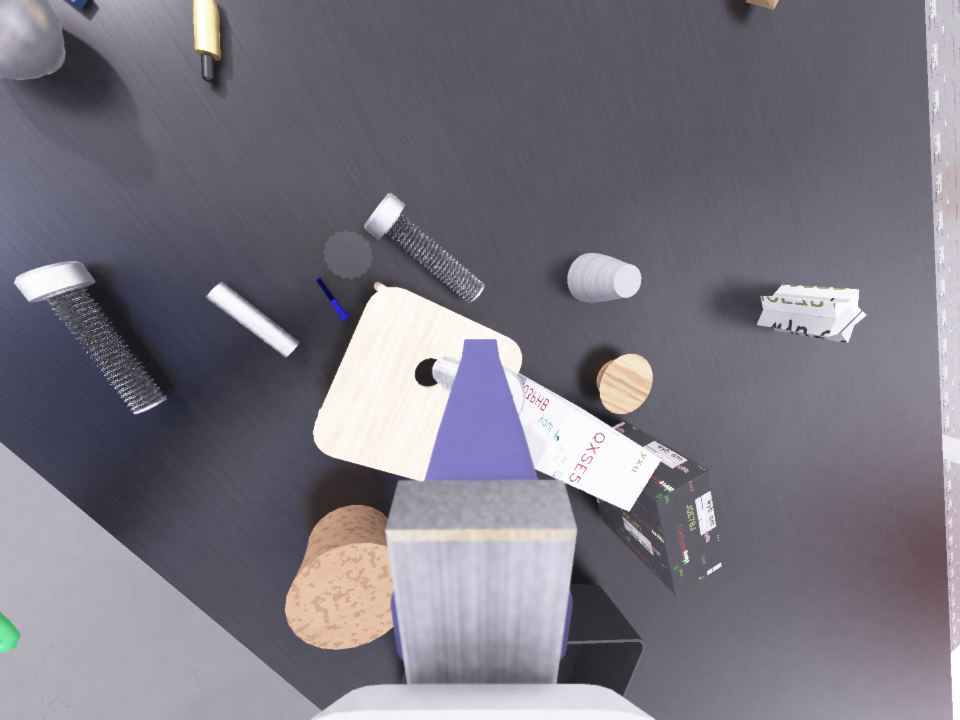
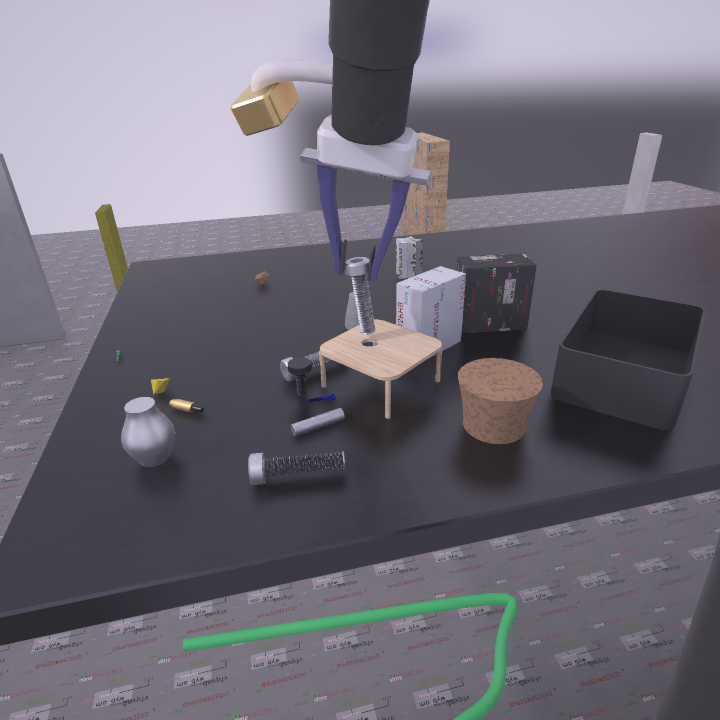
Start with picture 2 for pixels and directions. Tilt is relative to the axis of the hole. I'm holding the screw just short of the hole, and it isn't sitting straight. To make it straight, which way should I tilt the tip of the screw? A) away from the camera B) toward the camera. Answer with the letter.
A
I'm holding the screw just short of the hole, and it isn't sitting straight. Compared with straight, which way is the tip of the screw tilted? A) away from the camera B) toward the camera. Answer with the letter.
B
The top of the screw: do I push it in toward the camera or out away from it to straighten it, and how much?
In toward the camera, 2 degrees
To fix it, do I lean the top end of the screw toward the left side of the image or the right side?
Right side
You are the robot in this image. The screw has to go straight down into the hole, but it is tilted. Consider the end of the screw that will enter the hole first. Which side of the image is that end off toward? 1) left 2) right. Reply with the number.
2
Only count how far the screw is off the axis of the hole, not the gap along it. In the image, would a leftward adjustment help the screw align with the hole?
No
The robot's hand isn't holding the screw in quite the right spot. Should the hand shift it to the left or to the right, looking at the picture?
It should shift it to the right.
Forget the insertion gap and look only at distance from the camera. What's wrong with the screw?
Too far from the camera.
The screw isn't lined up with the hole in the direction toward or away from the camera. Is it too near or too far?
Too far
